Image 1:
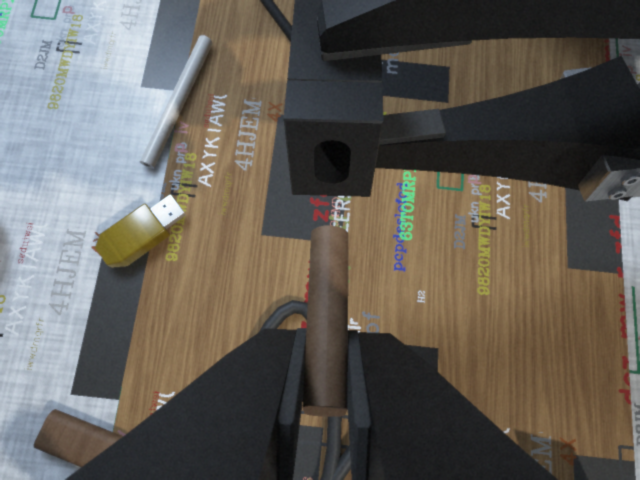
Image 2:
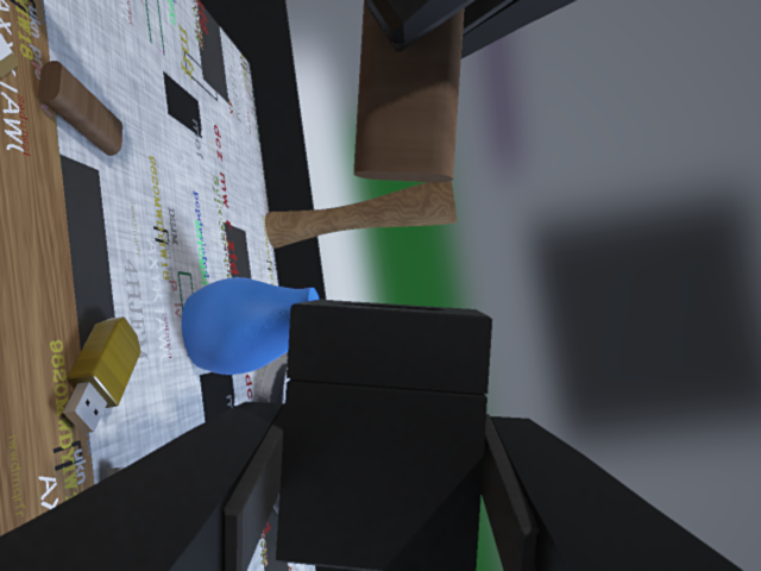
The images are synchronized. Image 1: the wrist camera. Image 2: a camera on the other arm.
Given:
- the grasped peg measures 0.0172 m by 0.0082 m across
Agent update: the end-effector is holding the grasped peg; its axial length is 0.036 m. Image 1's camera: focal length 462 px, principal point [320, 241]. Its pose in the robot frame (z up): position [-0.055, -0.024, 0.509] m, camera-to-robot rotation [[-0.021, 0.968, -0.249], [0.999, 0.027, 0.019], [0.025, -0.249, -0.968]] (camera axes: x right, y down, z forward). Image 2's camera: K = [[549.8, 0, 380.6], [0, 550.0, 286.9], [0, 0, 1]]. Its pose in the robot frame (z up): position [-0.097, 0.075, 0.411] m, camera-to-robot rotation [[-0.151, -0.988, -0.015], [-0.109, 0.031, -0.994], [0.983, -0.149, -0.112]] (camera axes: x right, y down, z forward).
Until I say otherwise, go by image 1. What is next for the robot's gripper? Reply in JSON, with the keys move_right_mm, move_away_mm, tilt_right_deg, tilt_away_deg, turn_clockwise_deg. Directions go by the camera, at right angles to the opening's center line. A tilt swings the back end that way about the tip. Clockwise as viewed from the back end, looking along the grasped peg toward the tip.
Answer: {"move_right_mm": 0.0, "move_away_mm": 0.2, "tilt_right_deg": 0, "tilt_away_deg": 0, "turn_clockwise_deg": 0}
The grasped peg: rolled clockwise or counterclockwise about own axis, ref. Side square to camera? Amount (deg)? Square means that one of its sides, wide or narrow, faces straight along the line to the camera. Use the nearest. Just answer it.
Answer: 0°
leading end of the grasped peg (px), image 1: [329, 243]
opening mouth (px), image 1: [332, 163]
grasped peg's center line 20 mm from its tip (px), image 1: [327, 329]
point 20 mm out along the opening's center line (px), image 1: [329, 234]
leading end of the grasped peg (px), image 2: [403, 176]
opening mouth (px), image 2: [394, 306]
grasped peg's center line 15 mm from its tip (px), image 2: [408, 89]
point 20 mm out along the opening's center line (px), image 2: [401, 191]
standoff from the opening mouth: 22.5 mm
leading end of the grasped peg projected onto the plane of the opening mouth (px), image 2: [395, 306]
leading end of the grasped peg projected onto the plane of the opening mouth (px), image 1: [332, 162]
